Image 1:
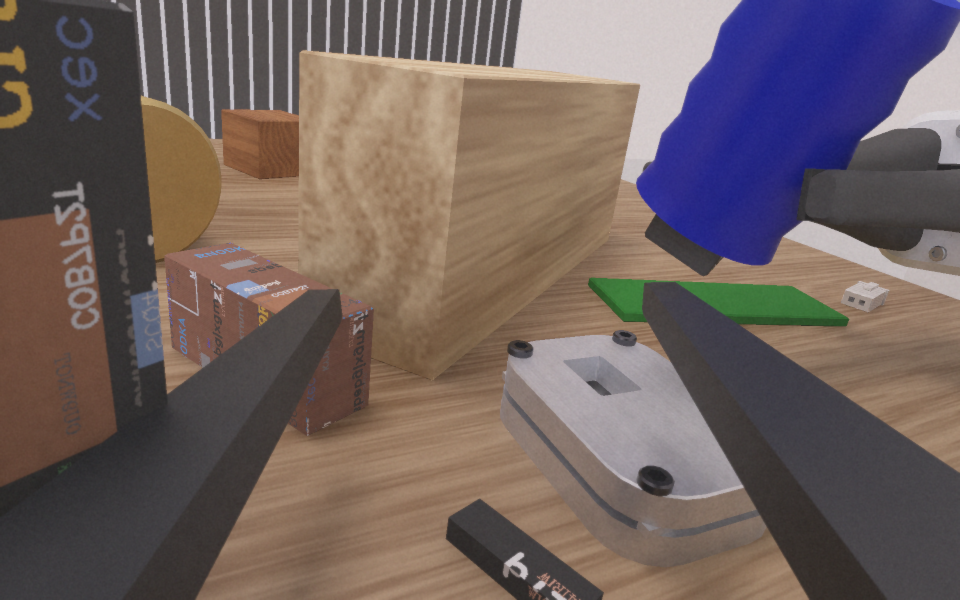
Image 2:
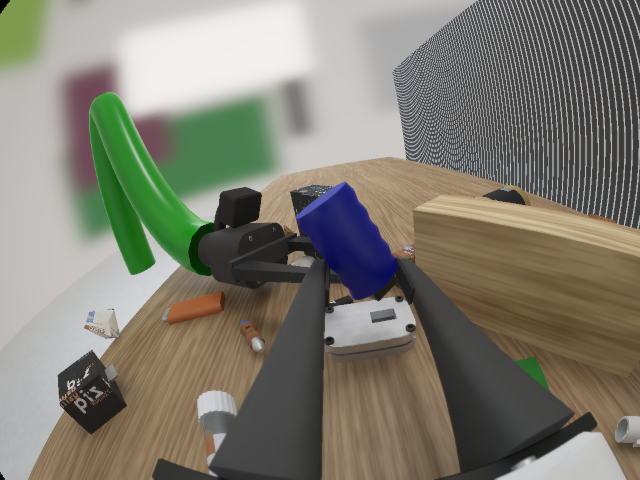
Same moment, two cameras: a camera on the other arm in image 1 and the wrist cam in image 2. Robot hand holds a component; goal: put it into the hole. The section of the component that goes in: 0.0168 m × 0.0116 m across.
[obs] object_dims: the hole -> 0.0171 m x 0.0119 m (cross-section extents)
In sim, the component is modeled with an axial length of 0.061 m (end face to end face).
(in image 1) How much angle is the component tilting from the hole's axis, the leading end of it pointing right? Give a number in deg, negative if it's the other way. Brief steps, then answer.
Leading end at (682, 247)
50 mm back along its center line: (825, 34)
If it were straight, that would be at (744, 7)
The difference has a component of 78.1 px right
At about 5.71 px/mm, that's 78.1 / 5.71 = 13.7 mm
Its top leans asin(13.7 / 50) = 16° that way, so its leading end points left
Answer: -16

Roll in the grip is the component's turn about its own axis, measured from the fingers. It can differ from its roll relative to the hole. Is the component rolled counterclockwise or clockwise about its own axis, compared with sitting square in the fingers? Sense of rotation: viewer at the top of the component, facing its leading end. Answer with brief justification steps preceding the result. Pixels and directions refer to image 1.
Across its leading end, its midline runs from (654, 228) to (712, 267)
Square in the fingers, that would run from (664, 224) to (701, 271)
So it's rolled about 30° counterclockwise
Answer: counterclockwise

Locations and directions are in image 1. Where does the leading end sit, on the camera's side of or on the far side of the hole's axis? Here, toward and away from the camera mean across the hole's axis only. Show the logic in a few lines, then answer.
Image 1: leading end at (682, 247), hole at (601, 374)
Image 2: leading end at (382, 289), hole at (383, 315)
Let g be the gap along the axis, d the offset away from image 1's camera, and s the offset to the right in image 1
s ≈ 11.3 mm
In image 1 it looks 32.7 mm out along the axis: 0.89 g + 0.45 d - 0.02 s = 32.7
In image 2 it looks 1.0 mm across the axis (right is positive): 0.8 d - 0.59 s = 1.0
Solving: g = 32.1 mm, d = 9.6 mm
Answer: far side

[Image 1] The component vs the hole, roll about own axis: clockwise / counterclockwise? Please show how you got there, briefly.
Across its leading end, its midline runs from (654, 228) to (712, 267)
Matched to the hole, that would run from (665, 224) to (701, 271)
So it's rolled about 31° counterclockwise
Answer: counterclockwise

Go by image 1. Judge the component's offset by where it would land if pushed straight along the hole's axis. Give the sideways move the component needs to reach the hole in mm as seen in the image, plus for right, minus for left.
-11.3 mm

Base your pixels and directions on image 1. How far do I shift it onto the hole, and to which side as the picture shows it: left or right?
11.3 mm to the left

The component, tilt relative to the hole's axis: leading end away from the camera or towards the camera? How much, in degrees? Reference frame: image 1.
18° away

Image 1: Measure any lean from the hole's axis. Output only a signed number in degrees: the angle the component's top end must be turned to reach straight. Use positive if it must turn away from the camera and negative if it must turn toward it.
18
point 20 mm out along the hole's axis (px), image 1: (618, 298)
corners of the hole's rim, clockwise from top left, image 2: (369, 312), (393, 308), (397, 318), (372, 323)
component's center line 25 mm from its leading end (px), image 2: (360, 256)
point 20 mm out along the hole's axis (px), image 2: (381, 292)
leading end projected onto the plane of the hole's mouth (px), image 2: (385, 329)
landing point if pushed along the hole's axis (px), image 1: (651, 369)
